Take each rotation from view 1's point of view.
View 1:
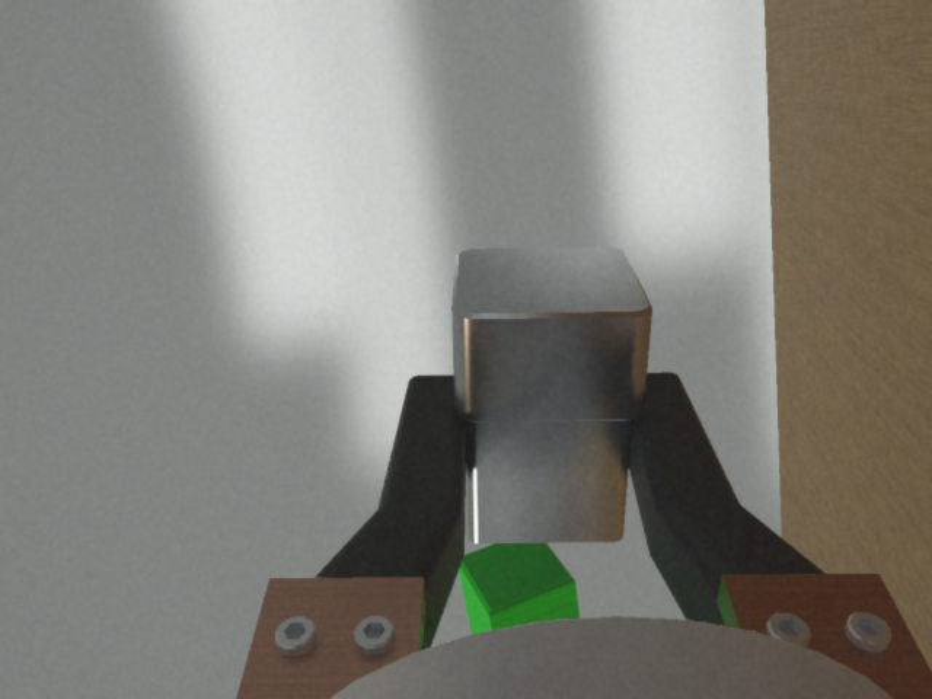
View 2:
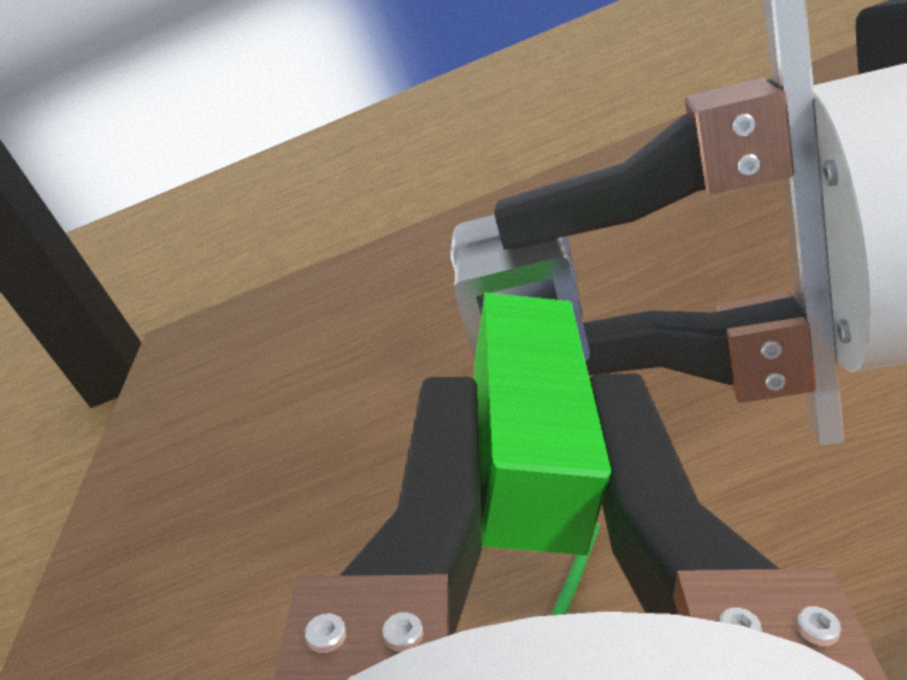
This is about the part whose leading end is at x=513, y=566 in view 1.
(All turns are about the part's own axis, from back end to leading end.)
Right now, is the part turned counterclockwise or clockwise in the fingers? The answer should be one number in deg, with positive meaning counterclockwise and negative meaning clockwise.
8

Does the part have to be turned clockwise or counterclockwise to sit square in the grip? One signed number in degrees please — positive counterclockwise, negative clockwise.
-8

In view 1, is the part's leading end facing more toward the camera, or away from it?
Toward
